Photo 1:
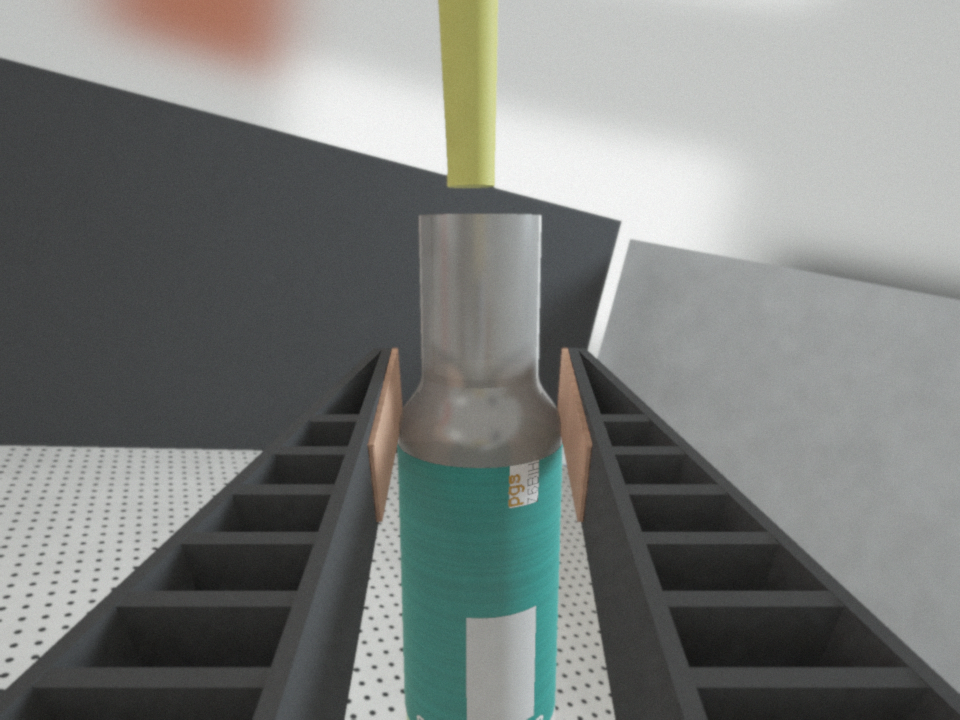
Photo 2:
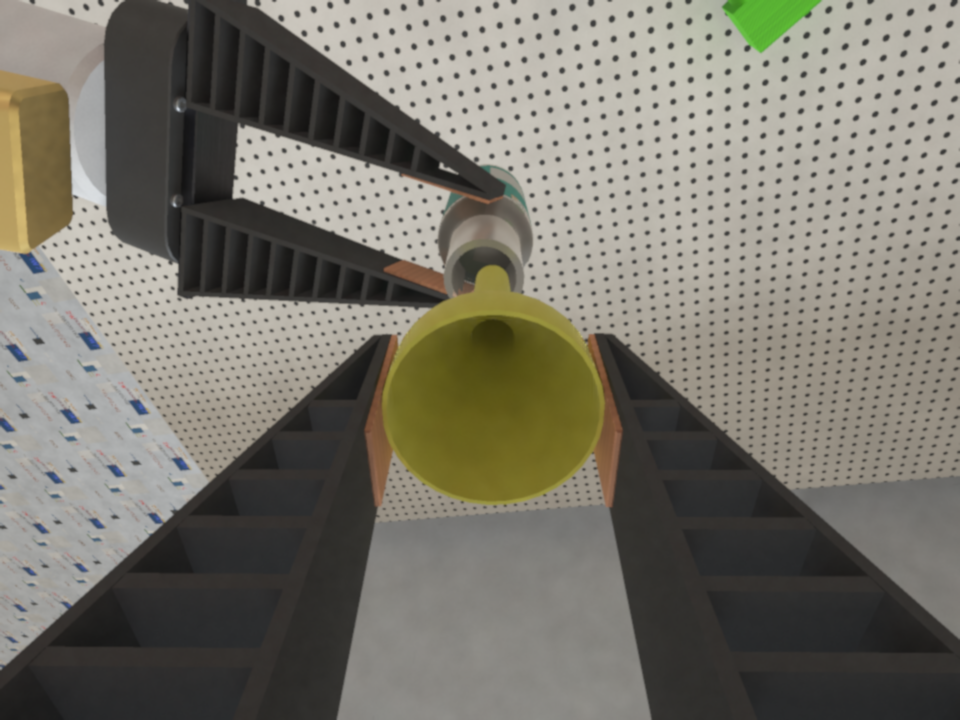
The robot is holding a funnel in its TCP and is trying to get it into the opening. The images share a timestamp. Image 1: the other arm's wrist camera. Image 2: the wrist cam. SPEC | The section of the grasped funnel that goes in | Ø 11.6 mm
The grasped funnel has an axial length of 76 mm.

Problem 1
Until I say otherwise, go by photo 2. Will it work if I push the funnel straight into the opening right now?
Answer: Yes. It's lined up and straight, so slide it straight in.
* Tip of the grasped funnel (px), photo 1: (471, 186)
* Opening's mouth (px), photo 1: (480, 215)
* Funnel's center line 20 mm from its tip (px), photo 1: (469, 76)
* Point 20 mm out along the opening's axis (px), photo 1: (480, 106)
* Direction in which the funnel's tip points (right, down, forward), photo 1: [0.02, 0.98, 0.21]
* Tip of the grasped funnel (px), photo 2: (492, 281)
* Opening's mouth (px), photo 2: (483, 278)
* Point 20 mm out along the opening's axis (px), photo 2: (483, 302)
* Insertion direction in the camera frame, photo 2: [0.02, -0.43, 0.90]
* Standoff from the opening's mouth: 6 mm
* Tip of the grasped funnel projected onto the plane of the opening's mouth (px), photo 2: (492, 275)
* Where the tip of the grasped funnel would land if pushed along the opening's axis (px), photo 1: (471, 216)
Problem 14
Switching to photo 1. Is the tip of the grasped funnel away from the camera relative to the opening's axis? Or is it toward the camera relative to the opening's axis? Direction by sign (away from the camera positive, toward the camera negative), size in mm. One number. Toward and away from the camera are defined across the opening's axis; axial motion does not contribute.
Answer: 2
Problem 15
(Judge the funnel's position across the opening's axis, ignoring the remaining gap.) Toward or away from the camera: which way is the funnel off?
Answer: Away from the camera
